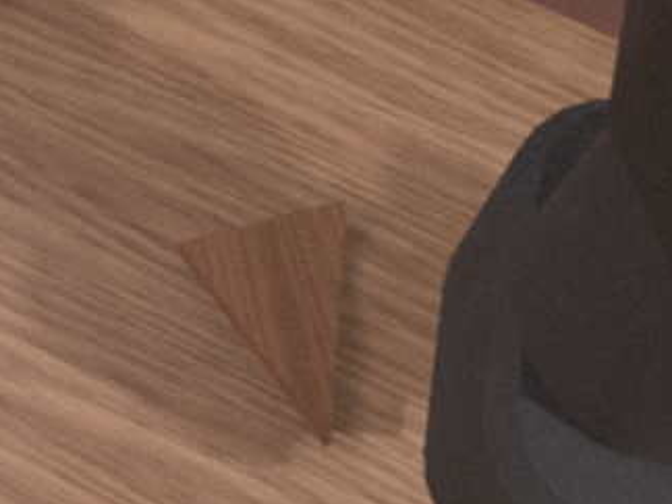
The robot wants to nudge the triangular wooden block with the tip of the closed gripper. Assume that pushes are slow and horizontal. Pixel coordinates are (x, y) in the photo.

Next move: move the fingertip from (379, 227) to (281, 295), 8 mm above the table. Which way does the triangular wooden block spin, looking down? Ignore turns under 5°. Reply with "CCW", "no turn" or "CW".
CCW
